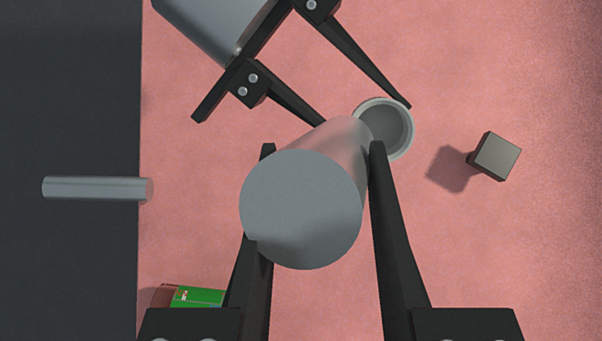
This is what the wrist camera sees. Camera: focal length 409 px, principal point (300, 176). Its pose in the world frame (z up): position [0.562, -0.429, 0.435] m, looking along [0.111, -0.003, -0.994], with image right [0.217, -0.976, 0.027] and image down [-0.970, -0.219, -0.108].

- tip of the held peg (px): (344, 144)
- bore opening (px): (381, 131)
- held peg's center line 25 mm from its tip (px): (338, 153)
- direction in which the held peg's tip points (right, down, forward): [0.19, -0.21, 0.96]

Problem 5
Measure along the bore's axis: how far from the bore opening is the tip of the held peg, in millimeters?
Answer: Unclear when looking along the axis: about 12 to 34 mm. A look from the side would help.
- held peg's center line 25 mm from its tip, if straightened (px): (343, 153)
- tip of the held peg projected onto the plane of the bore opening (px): (344, 137)

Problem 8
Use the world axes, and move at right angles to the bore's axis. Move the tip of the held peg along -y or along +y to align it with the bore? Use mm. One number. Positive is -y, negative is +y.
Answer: 16.7

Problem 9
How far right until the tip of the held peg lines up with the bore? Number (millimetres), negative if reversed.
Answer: 17.9

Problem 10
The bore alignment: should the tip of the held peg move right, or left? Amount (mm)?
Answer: 17.9 mm right

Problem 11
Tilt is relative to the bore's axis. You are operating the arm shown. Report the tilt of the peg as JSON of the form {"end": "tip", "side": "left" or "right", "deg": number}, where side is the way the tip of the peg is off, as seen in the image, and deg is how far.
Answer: {"end": "tip", "side": "right", "deg": 4.4}

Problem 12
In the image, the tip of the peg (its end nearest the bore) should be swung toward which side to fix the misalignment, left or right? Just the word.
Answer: left

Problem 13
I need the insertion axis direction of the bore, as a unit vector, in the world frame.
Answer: [0.34, -0.07, -0.94]

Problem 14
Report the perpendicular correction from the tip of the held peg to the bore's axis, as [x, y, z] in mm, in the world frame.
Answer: [6.3, -16.7, 3.6]

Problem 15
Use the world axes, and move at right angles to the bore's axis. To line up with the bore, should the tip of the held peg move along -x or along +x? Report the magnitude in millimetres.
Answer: 6.3 mm +x

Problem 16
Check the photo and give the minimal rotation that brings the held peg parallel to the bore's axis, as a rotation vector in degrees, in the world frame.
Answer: [4, 1, 1]
